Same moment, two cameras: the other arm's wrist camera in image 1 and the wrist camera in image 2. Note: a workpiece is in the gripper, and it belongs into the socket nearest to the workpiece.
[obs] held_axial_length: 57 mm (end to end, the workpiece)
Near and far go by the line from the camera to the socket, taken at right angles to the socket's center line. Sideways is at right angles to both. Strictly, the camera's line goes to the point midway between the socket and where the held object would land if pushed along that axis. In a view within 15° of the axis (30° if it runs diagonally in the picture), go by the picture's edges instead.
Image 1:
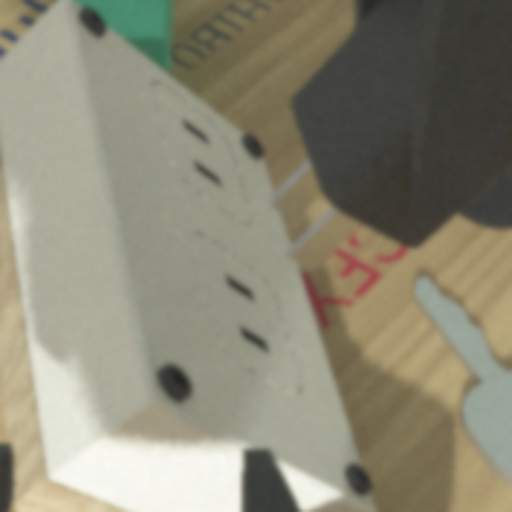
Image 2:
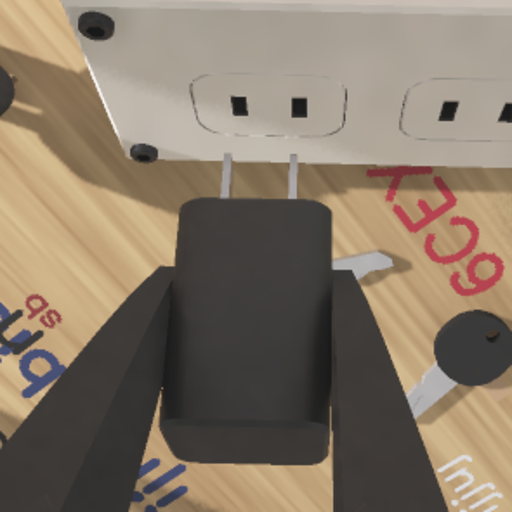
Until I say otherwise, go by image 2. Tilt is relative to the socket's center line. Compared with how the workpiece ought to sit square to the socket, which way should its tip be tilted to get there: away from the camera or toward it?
Toward it

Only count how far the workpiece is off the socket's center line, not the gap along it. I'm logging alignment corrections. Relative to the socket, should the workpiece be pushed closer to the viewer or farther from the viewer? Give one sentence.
It should be pushed farther from the viewer.

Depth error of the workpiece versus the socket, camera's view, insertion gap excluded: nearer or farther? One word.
nearer

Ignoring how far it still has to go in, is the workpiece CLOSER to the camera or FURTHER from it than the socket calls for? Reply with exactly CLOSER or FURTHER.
CLOSER

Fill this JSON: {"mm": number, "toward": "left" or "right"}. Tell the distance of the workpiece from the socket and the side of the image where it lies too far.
{"mm": 1.1, "toward": "left"}

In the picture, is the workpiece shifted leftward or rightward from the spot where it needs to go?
It's shifted leftward.
